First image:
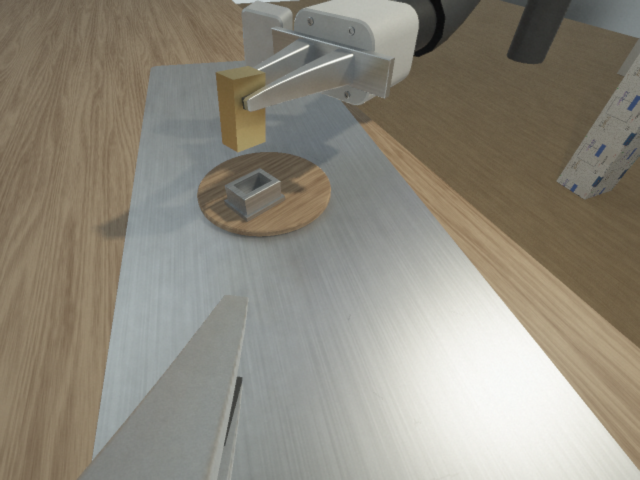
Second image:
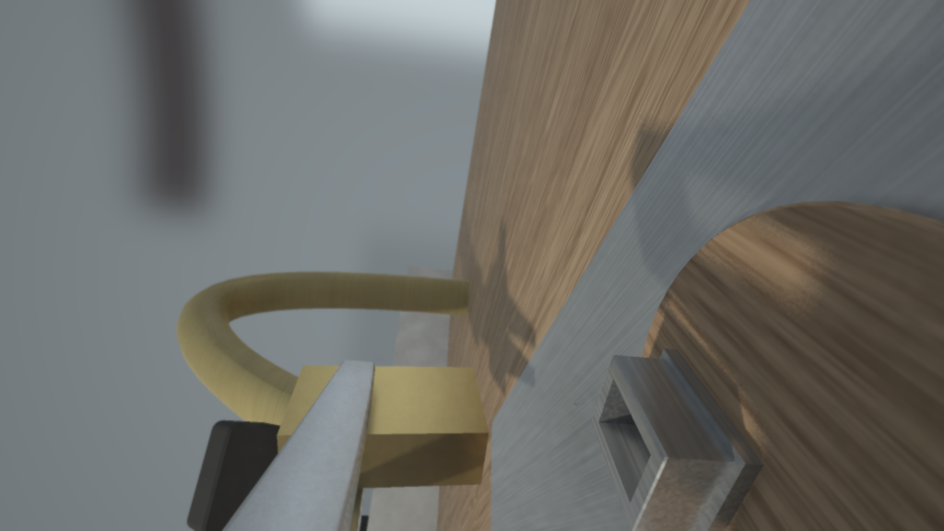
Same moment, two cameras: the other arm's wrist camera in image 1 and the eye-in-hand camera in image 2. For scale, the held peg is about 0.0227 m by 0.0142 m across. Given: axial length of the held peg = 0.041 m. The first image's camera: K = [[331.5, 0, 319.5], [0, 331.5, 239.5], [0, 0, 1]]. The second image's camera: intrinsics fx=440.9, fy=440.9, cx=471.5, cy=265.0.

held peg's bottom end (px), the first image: [244, 142]
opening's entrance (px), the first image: [252, 182]
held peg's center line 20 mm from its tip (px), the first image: [242, 110]
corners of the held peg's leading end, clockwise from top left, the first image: [222, 143], [250, 133], [265, 141], [237, 152]
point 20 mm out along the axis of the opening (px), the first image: [249, 157]
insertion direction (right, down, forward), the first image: [-0.03, 0.70, 0.71]
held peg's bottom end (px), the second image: [477, 421]
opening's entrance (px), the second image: [621, 436]
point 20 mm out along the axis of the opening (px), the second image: [536, 430]
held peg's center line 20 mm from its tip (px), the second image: [390, 422]
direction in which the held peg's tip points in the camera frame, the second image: [0.98, 0.05, 0.17]
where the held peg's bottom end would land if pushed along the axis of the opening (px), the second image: [613, 431]
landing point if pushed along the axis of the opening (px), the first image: [250, 186]
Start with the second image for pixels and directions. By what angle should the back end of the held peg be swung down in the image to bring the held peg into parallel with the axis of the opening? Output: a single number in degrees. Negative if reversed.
-4
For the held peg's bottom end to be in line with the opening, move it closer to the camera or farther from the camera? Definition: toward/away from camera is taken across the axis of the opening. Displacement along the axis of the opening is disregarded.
closer
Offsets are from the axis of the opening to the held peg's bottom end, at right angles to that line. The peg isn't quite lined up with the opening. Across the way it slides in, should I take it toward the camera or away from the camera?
toward
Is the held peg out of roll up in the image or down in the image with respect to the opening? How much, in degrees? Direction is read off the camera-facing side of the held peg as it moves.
4° up
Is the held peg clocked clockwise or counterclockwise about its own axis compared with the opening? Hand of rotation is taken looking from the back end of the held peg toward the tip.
counterclockwise
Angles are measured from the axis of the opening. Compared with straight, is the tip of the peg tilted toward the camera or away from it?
The tip is tilted 3° away from the camera.
